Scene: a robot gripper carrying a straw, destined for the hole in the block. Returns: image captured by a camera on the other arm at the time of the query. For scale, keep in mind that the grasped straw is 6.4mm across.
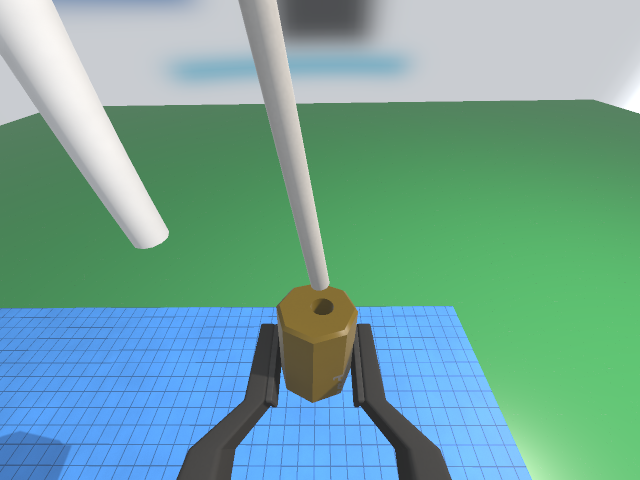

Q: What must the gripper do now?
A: Swing the straw's back end 10° to the right and 8° further from the camera, pivoting on its leading end. Shift the straw 1 mm to the right and 4 mm further from the camera. Then slide it straight in.
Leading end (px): [320, 283]
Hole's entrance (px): [322, 306]
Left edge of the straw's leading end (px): [310, 284]
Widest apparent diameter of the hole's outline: 23 px
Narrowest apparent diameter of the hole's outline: 17 px
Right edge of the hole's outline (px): [333, 306]
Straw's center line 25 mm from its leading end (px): [306, 221]
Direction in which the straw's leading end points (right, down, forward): [0.15, 0.80, 0.59]
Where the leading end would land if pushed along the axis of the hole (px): [319, 313]
